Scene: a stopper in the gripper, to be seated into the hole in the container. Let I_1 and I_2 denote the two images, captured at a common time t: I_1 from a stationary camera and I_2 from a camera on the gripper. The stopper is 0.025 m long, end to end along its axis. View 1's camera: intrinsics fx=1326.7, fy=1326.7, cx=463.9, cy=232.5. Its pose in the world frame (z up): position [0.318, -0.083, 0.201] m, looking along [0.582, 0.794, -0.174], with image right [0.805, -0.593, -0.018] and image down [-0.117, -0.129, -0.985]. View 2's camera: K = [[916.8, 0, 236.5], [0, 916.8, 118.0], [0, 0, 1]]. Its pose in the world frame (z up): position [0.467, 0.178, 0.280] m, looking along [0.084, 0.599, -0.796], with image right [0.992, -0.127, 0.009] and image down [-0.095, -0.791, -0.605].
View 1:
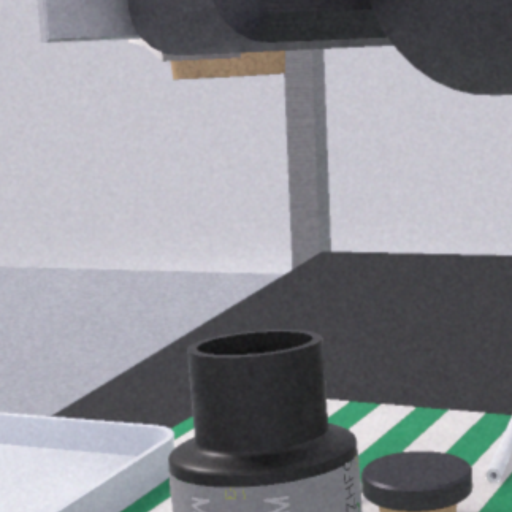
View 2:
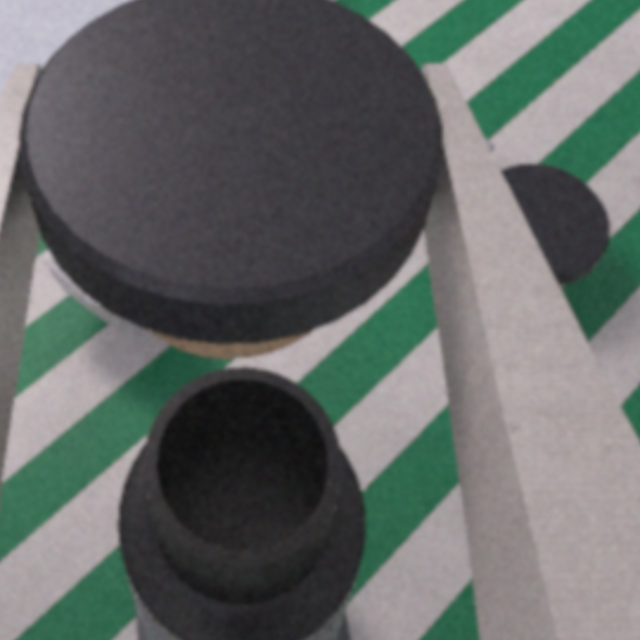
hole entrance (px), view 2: (242, 459)
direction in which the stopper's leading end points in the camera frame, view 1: [0.06, 0.99, 0.11]
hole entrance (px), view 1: (255, 342)
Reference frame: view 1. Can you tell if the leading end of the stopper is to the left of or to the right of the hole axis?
left
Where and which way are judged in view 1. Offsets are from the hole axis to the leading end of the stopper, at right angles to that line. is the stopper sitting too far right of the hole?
no
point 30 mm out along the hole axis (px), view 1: (246, 231)
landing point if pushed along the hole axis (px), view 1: (251, 344)
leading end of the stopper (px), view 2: (231, 248)
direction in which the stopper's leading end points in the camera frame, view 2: [0.00, 0.66, 0.75]
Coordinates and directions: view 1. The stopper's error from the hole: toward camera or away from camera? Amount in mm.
Toward camera, 2 mm.
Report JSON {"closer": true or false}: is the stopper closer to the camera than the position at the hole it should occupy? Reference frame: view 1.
{"closer": true}
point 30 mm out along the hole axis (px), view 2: (243, 385)
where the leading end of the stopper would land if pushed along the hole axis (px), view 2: (233, 468)
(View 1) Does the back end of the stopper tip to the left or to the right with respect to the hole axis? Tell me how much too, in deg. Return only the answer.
0 degrees
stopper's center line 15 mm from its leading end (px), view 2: (231, 171)
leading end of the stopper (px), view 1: (229, 76)
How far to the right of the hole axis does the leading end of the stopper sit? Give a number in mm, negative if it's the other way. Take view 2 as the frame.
-2
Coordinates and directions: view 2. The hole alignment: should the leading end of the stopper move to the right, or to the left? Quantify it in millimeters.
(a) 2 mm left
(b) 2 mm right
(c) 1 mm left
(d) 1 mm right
b
